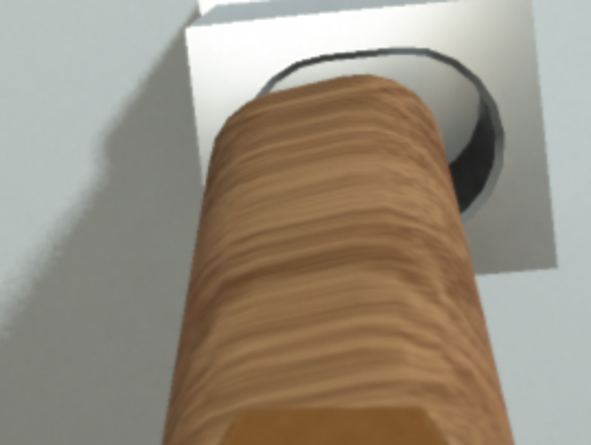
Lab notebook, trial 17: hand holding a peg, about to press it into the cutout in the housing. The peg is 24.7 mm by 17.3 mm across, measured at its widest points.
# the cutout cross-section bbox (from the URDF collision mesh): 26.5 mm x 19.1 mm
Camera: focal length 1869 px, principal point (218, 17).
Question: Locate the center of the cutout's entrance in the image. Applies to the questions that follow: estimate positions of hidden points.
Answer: (371, 147)
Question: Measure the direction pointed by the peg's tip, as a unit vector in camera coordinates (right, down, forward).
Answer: [0.05, -0.23, 0.97]
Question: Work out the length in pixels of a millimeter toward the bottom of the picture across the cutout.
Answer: 9.3
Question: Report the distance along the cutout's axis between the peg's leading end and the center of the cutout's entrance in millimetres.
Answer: Unclear from nearly end-on: probably 0 to 18 mm. A look from the side would settle it.
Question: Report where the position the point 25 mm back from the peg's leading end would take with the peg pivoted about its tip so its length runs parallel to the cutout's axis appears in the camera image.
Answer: (317, 204)
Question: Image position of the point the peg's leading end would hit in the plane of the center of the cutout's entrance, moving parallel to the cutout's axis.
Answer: (327, 155)
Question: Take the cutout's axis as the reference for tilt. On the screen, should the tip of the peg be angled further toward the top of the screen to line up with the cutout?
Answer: No
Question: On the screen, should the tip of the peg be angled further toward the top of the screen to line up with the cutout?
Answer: No
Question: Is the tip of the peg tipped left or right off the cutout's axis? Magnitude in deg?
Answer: 2° left
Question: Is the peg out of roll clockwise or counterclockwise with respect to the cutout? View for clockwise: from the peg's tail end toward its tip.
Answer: counterclockwise
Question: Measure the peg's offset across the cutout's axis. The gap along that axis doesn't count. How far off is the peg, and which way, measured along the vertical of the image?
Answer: 0.9 mm toward the bottom
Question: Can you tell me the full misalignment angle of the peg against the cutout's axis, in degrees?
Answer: 9
